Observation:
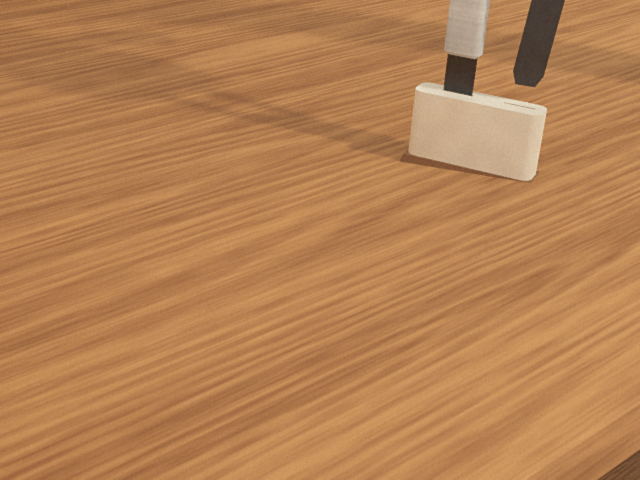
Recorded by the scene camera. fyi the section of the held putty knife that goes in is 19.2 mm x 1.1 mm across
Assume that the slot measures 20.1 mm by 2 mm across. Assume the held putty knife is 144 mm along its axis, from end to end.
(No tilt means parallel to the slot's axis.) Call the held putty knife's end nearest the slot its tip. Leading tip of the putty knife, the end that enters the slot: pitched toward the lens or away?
Away
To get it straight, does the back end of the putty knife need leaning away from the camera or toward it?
Away from the camera
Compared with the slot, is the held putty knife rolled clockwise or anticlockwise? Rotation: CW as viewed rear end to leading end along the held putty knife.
anticlockwise
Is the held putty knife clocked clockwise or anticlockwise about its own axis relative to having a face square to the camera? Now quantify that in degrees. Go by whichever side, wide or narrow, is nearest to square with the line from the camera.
anticlockwise, 12 degrees
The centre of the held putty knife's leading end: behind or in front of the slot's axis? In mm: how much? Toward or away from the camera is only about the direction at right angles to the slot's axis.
behind, 6 mm
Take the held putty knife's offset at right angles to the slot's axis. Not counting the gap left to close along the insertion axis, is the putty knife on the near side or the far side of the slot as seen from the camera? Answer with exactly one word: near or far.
far
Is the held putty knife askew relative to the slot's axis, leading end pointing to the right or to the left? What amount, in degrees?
left, 5 degrees
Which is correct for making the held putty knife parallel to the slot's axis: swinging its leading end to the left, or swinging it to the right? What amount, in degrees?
right, 5 degrees
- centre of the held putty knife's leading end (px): (525, 85)
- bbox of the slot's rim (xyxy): [503, 102, 535, 109]
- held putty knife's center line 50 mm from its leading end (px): (545, 9)
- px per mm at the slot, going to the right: 1.6
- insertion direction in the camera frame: [-0.07, 0.89, 0.44]
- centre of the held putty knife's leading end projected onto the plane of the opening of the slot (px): (522, 103)
